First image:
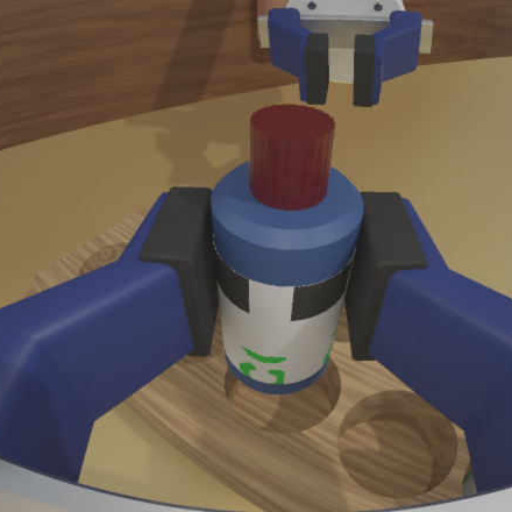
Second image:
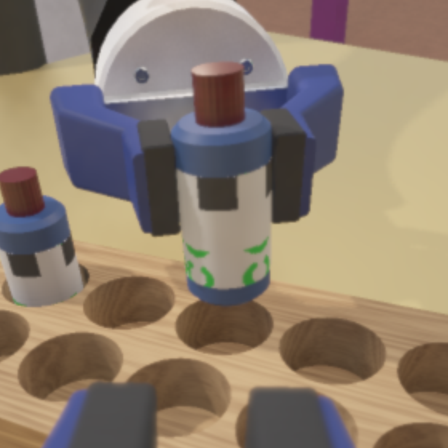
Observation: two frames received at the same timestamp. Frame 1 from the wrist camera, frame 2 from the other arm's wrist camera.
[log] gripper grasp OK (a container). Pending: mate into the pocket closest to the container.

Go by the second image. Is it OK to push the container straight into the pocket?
Yes. It's lined up and straight, so push it straight in.

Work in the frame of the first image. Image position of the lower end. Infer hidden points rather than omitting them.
[276, 353]

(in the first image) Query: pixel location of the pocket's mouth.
[282, 381]

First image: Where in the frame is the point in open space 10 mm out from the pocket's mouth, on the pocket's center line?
[284, 362]

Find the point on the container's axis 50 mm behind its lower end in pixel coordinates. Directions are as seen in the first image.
[288, 185]

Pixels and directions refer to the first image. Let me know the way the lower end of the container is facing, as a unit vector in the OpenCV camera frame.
[-0.05, 0.85, 0.53]

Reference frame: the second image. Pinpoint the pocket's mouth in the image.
[224, 323]

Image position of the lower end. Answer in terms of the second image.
[228, 286]

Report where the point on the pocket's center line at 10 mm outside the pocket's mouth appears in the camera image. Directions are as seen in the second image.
[223, 298]

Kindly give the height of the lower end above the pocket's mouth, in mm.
14.1 mm

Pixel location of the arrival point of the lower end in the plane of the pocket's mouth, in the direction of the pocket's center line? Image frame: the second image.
[229, 323]

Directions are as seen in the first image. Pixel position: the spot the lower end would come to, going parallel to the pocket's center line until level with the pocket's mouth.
[276, 380]
